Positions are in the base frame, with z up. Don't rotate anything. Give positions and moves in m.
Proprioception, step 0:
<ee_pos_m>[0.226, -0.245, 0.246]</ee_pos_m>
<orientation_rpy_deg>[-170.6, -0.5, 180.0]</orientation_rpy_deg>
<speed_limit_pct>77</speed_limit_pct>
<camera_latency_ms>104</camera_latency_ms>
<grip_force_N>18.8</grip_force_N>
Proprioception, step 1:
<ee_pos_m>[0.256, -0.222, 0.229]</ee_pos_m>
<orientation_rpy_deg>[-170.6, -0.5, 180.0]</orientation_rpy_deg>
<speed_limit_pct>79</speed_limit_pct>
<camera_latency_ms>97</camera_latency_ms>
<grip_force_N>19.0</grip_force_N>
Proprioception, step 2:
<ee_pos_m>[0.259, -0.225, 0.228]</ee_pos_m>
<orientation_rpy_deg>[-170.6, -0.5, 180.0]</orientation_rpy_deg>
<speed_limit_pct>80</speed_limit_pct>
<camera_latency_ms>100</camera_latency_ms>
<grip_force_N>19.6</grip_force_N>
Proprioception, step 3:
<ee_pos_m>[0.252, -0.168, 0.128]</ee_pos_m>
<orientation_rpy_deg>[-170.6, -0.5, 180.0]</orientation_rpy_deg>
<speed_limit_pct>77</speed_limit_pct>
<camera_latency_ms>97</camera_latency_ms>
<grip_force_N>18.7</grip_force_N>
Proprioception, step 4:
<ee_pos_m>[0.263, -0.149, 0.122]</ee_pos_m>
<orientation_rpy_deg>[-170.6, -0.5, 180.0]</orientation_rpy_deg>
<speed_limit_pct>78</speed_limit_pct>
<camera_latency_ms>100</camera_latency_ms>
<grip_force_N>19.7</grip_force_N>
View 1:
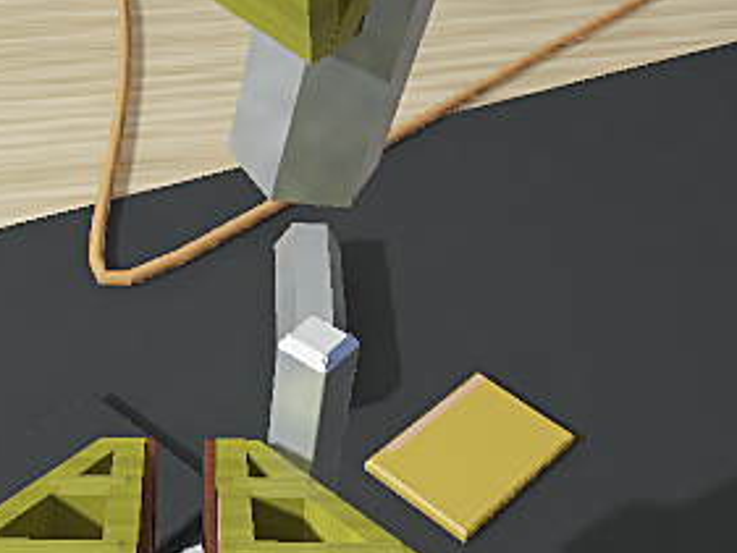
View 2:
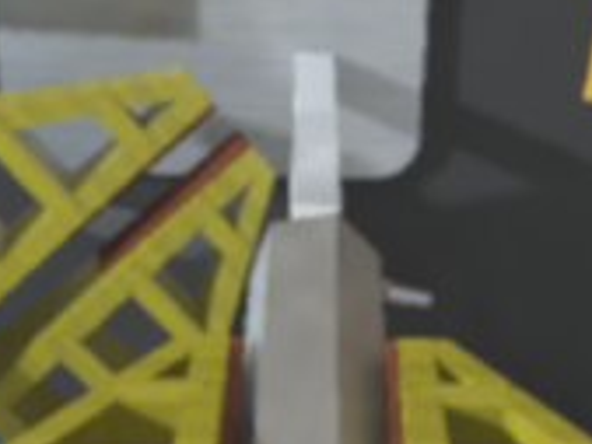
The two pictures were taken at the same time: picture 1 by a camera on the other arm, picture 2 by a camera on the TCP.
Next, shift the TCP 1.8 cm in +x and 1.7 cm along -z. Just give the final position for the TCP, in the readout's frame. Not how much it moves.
[0.281, -0.149, 0.105]
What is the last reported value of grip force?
19.7 N
